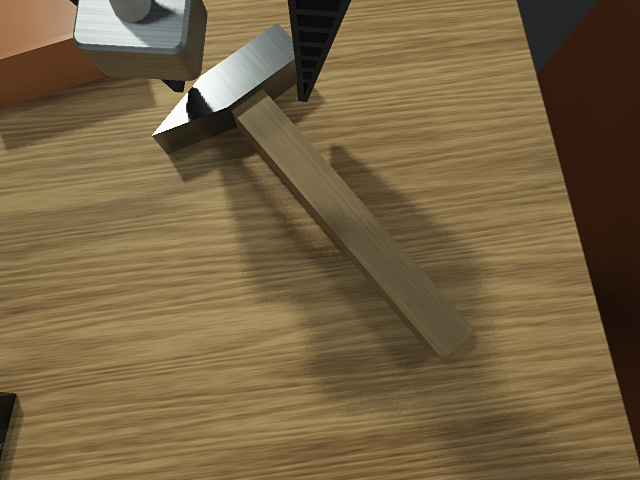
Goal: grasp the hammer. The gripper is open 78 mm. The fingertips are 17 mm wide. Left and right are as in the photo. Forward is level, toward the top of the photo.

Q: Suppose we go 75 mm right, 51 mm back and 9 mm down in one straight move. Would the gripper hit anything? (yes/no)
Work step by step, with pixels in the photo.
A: Path of the gripper's tip: [242, 85] to [352, 160]
Height above the table: 41 mm to 32 mm
Nothing is in the way.
Answer: no
